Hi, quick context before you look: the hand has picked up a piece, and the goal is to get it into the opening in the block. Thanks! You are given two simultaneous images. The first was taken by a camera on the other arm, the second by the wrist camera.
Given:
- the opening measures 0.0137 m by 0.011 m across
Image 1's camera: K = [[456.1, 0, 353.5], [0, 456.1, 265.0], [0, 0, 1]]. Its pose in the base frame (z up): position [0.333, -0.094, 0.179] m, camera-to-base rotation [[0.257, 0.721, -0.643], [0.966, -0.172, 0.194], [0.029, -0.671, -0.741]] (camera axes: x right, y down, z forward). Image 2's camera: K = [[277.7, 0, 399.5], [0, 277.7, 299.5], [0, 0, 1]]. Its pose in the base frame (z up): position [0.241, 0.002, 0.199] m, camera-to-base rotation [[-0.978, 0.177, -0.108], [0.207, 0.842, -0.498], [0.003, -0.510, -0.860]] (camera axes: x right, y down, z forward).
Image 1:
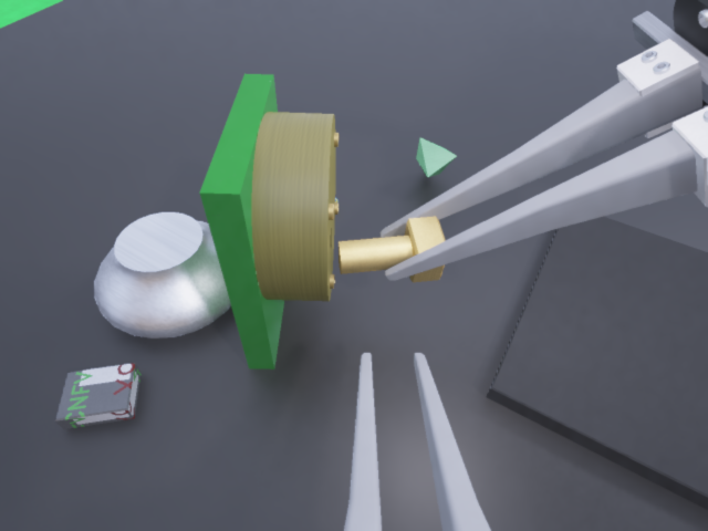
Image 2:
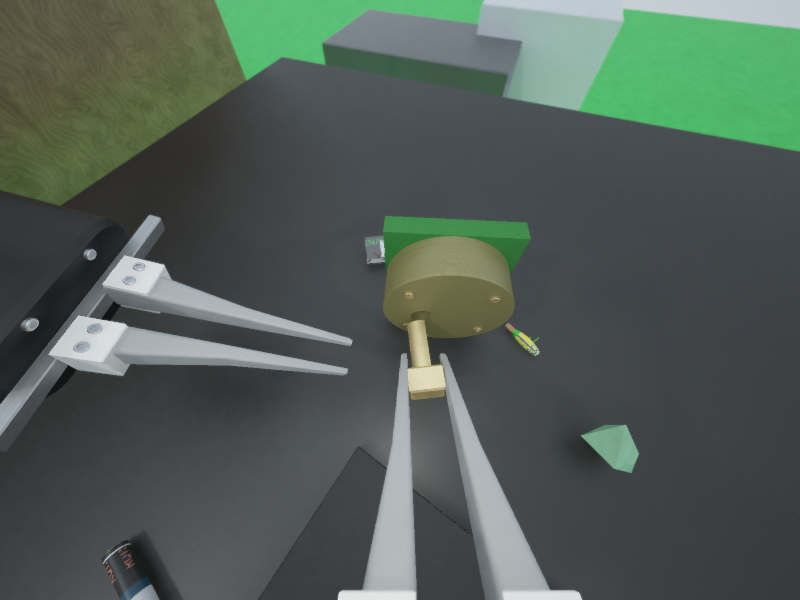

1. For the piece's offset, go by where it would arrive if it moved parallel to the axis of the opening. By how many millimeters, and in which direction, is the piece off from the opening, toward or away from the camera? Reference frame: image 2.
4.7 mm away from the camera
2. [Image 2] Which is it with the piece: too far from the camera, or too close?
Too far from the camera, 4.7 mm.
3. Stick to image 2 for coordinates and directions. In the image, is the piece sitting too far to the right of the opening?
No
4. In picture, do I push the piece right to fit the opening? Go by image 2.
Yes
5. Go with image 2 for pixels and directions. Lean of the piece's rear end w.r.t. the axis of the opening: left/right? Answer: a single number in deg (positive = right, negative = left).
9
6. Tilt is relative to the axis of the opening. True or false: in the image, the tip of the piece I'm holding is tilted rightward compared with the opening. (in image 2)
False
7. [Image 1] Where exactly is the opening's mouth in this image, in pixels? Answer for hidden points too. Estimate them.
(330, 244)
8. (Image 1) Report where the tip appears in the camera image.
(339, 257)
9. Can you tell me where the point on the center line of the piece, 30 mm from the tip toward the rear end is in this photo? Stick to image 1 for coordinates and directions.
(414, 250)
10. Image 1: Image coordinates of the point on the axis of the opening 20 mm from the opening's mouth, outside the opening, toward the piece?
(383, 246)
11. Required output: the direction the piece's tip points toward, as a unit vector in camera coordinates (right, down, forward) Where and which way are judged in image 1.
[-0.99, 0.09, -0.11]
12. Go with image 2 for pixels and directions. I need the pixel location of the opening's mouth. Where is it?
(422, 316)
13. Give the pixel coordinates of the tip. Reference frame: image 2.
(418, 325)
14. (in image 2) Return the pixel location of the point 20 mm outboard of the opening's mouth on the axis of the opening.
(421, 349)
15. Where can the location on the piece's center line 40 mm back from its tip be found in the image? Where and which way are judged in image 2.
(427, 394)
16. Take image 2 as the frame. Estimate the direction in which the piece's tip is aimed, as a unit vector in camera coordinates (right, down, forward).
[-0.09, -0.85, 0.52]
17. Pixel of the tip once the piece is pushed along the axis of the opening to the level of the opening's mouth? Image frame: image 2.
(418, 320)
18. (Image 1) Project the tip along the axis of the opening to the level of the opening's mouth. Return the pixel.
(330, 257)
